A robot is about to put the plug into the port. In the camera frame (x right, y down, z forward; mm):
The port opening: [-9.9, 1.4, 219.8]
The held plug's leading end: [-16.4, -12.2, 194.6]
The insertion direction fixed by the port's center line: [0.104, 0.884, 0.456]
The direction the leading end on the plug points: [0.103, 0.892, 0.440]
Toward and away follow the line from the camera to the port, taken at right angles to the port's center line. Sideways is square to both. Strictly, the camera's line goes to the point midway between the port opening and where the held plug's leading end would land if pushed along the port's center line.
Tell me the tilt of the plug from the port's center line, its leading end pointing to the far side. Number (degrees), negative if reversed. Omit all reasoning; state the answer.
-1

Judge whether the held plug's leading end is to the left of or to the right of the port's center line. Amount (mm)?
6.0 mm left

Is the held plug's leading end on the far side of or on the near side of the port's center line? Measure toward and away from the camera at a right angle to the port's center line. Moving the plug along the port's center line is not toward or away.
near side
